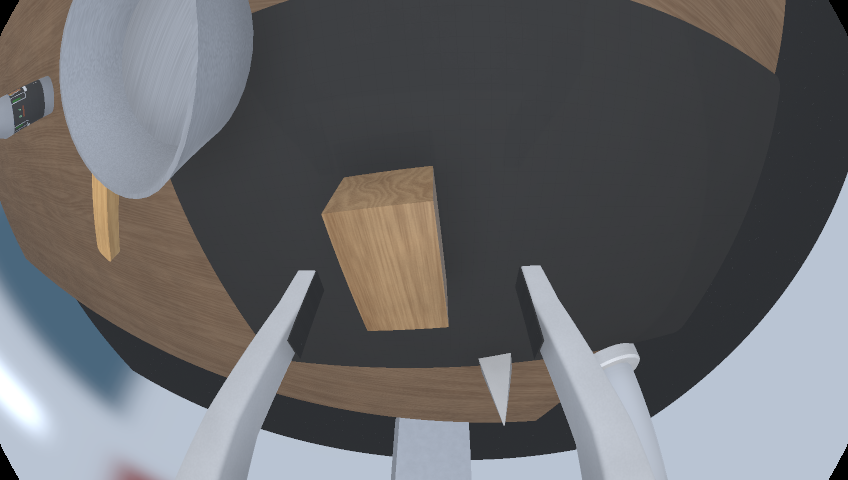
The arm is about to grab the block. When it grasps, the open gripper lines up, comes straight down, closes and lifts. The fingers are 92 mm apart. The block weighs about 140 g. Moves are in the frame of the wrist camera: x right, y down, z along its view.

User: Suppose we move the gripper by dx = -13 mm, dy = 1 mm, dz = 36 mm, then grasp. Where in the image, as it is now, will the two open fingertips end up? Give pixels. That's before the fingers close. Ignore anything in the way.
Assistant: (321, 273) and (476, 271)

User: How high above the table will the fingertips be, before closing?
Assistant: 40 mm

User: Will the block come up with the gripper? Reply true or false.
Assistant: true

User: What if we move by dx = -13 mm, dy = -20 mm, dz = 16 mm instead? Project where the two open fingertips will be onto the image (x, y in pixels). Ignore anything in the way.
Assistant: (308, 239) and (483, 234)

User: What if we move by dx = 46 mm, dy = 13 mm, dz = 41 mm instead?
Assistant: (419, 293) and (564, 287)

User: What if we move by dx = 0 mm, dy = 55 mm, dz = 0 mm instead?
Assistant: (328, 384) and (509, 385)

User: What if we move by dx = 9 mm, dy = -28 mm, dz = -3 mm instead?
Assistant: (335, 221) and (537, 215)

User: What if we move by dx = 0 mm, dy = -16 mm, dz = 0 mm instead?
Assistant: (320, 247) and (517, 241)

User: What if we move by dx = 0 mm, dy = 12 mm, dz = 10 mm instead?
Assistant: (328, 300) and (510, 298)

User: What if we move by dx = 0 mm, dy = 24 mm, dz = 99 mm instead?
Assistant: (363, 293) and (477, 291)
